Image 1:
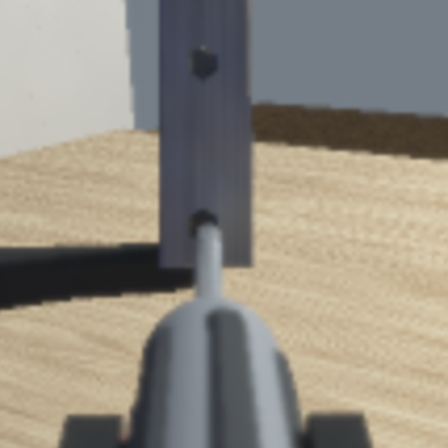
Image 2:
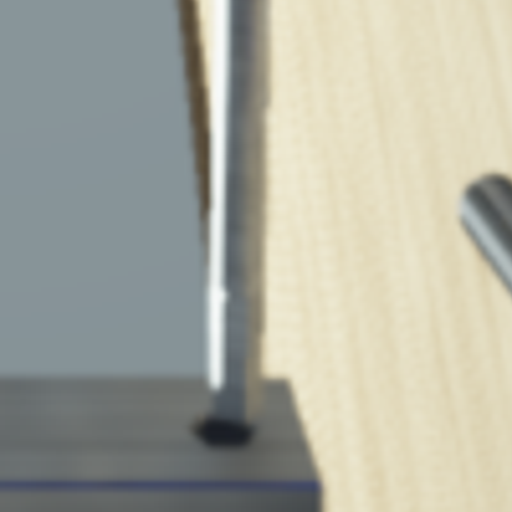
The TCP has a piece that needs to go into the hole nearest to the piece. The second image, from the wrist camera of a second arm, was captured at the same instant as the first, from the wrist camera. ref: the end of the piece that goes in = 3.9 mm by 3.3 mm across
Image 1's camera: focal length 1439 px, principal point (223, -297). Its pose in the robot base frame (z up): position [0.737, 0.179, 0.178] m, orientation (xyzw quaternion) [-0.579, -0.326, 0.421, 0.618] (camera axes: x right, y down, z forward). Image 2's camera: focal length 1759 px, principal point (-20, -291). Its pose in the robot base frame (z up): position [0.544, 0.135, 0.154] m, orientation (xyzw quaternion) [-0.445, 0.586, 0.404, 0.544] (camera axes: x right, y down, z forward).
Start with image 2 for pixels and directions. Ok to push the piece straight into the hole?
Not yet. Turn the piece 19.5° counterclockwise, as seen from its rear end. Move the piece 1.0 mm left and 0.8 mm toward the camera. Then slide it straight in.
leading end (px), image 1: (207, 235)
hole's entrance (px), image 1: (203, 226)
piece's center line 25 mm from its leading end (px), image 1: (208, 275)
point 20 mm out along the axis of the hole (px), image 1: (202, 257)
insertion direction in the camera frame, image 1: [-0.01, 0.14, 0.99]
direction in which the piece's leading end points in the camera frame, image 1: [-0.02, 0.15, 0.99]
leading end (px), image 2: (237, 412)
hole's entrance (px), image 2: (222, 429)
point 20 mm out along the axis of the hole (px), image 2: (229, 169)
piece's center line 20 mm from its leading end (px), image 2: (241, 152)
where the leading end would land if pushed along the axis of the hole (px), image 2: (236, 424)
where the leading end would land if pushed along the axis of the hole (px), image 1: (207, 233)
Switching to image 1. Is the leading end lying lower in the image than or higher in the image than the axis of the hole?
lower
